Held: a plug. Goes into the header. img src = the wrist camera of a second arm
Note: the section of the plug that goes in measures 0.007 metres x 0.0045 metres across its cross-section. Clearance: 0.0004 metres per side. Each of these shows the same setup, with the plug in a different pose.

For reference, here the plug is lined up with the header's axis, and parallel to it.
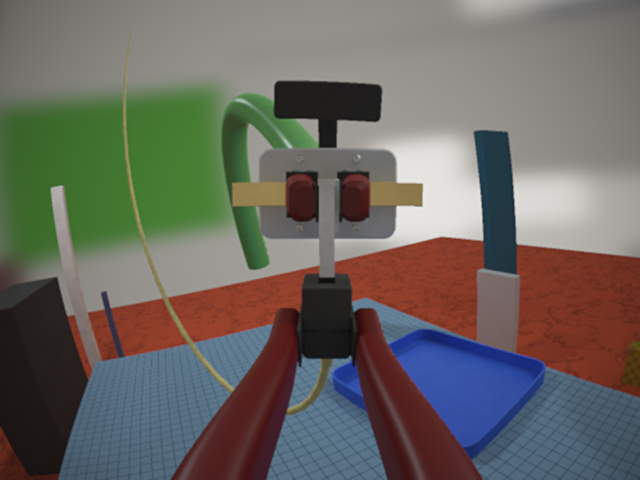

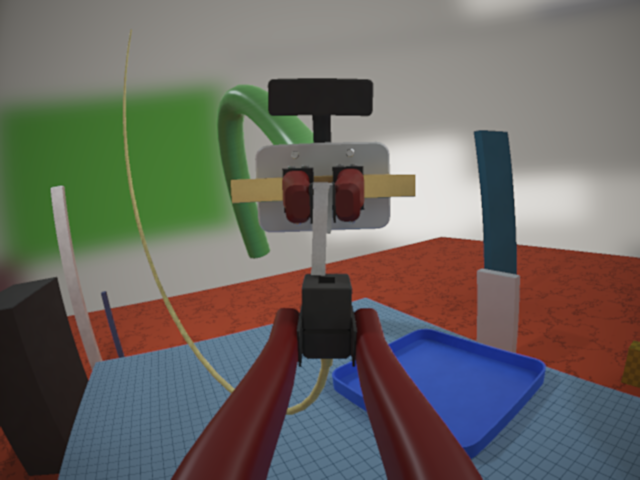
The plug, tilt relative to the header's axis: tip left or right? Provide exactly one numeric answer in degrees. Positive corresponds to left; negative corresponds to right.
+2

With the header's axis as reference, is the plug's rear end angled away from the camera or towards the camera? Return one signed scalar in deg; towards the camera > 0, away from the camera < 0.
-3

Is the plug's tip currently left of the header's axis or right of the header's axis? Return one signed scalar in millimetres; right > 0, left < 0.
-3

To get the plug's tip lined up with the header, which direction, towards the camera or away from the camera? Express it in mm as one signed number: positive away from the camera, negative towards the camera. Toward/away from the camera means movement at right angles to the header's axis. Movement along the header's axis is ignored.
-6

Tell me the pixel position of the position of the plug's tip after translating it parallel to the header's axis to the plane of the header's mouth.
(318, 275)

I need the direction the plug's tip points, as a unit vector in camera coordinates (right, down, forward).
[-0.04, 1.00, 0.08]

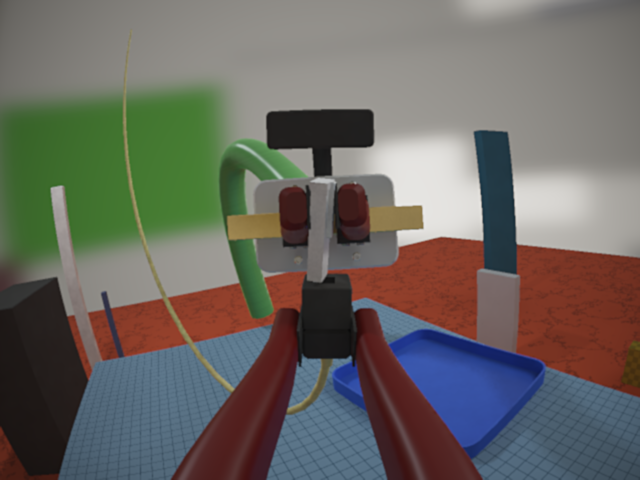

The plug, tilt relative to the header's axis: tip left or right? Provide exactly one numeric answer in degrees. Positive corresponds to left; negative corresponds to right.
+3

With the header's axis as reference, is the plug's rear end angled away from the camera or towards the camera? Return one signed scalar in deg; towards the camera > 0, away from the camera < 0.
+9

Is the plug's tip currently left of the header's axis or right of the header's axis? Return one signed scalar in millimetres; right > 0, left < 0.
-3

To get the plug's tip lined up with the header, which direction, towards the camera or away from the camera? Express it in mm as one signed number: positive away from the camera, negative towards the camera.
+2

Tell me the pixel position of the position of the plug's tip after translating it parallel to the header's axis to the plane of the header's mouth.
(317, 282)

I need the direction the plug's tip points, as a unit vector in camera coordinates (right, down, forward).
[-0.06, 0.96, 0.29]

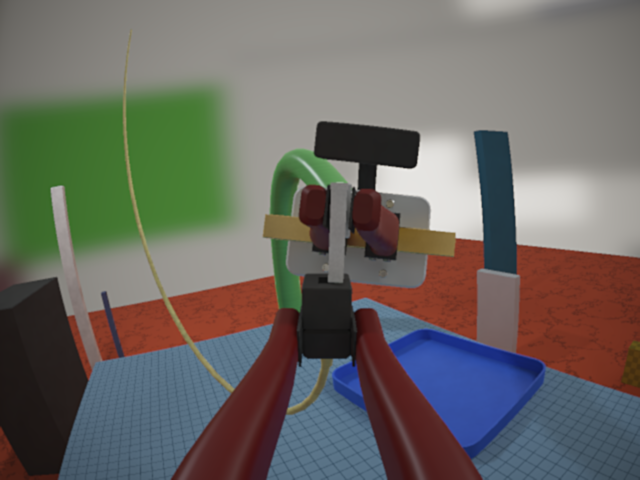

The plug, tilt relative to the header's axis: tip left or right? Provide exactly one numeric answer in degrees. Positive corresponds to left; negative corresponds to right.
+2

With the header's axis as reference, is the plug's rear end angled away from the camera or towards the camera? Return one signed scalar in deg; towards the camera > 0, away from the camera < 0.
+1

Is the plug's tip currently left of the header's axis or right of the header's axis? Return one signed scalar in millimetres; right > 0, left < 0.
+3

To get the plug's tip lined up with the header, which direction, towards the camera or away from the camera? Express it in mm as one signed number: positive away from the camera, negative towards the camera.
+1

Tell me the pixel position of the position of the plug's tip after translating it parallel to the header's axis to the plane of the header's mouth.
(335, 281)

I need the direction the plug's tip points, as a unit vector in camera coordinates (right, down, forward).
[-0.03, 0.99, 0.15]

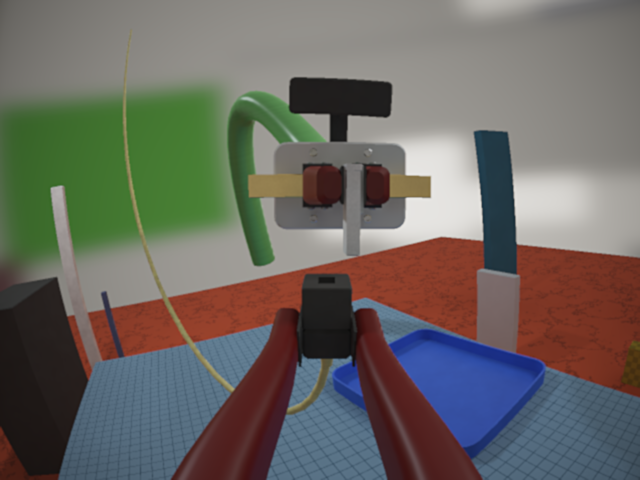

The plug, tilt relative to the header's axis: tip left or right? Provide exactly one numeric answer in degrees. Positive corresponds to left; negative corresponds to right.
0

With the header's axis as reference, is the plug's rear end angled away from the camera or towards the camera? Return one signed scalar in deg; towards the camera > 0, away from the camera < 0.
0

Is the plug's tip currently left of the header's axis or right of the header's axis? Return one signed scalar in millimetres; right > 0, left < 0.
+8

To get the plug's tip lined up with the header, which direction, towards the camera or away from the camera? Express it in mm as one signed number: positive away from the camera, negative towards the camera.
-10

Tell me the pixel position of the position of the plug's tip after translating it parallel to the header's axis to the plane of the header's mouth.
(350, 272)

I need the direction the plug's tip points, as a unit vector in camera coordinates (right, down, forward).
[0.00, 0.99, 0.13]
